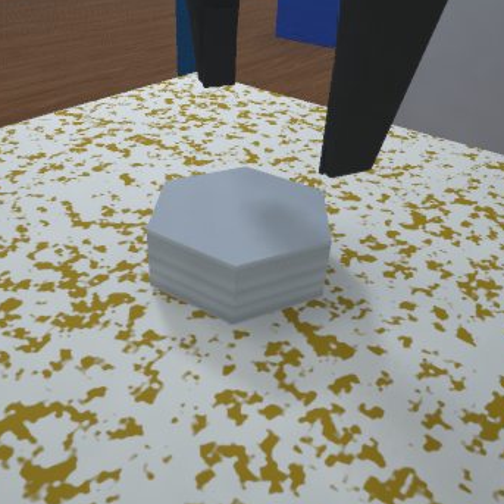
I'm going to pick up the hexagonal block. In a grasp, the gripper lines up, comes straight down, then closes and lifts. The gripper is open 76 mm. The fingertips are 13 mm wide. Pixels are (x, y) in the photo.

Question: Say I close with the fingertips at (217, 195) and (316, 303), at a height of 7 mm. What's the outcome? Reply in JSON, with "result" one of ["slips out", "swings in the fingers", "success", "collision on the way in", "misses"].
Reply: {"result": "success"}
